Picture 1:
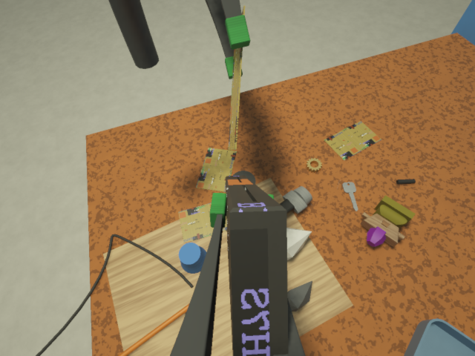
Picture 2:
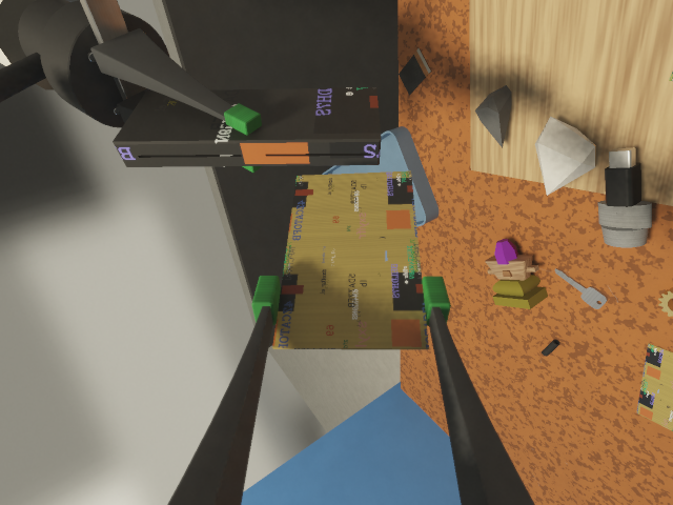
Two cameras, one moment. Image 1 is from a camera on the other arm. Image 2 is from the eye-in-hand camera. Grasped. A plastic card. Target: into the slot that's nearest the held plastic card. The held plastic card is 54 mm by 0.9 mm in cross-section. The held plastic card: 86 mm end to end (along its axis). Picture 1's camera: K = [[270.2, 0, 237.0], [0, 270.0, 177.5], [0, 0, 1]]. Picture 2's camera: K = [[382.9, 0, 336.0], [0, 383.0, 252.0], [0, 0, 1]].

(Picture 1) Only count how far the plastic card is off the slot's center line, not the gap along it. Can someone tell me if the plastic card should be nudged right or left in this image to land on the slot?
It should be nudged right.
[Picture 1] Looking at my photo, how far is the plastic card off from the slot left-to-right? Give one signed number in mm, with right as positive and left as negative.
-4 mm
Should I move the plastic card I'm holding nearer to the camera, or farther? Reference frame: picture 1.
I should move it nearer.
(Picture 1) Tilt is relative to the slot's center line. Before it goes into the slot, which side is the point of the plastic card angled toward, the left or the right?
It's angled toward the left.
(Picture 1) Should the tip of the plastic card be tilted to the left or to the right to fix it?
The tip should be tilted to the right.
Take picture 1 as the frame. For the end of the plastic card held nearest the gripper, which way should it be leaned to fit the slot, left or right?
left
